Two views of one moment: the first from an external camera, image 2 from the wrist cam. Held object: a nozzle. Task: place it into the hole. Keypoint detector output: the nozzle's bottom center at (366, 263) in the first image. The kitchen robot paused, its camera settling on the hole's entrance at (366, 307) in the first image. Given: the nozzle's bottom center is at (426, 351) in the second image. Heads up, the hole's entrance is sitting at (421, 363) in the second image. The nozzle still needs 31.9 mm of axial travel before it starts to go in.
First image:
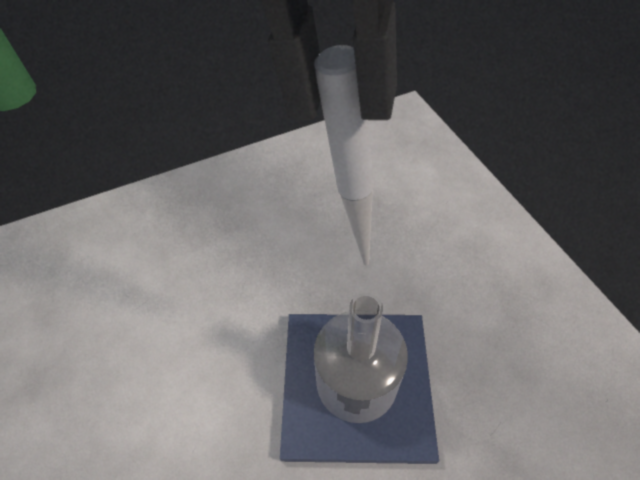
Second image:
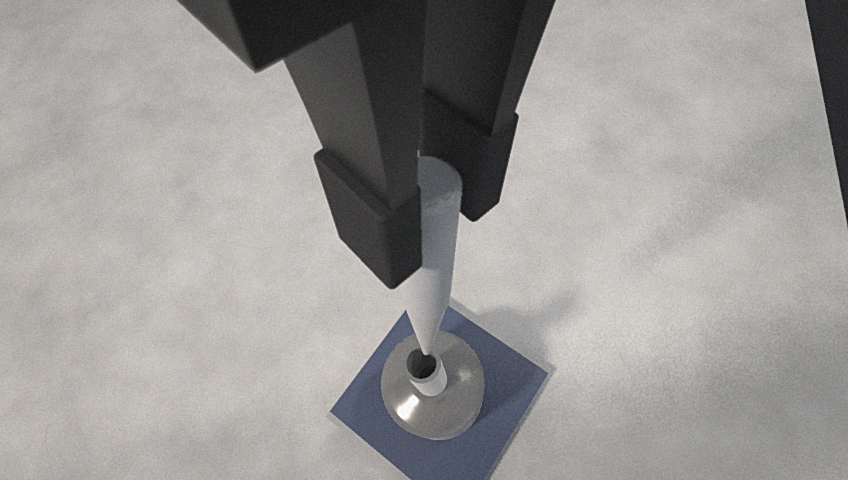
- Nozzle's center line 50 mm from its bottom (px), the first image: (355, 183)
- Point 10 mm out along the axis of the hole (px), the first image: (367, 297)
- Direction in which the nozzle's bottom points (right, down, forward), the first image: [0.16, 0.58, 0.80]
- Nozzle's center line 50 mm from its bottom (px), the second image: (425, 294)
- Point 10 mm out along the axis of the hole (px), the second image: (418, 358)
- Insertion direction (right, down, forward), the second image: [0.09, 0.41, 0.91]
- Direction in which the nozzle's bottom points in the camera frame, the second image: [0.00, 0.50, 0.86]
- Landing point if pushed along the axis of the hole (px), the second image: (433, 366)
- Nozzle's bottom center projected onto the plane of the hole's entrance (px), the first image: (362, 298)

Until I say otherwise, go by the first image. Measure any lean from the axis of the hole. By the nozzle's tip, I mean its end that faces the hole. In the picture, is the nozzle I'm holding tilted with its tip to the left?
No

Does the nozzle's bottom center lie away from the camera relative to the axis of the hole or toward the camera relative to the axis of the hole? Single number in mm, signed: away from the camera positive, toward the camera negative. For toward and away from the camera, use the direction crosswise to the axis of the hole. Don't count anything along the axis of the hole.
+4.5

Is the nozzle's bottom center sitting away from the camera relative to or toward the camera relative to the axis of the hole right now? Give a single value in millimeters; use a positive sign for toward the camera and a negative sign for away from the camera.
-4.5

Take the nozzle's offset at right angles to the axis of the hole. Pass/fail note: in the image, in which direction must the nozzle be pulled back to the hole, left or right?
Right

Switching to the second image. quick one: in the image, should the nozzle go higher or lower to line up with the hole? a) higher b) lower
a

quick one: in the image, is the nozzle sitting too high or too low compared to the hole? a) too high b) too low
b

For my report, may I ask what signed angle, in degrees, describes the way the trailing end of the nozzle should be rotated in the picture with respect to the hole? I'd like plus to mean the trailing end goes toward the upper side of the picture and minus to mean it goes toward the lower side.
-6°

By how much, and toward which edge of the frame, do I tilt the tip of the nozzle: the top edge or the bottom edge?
6° toward the top edge
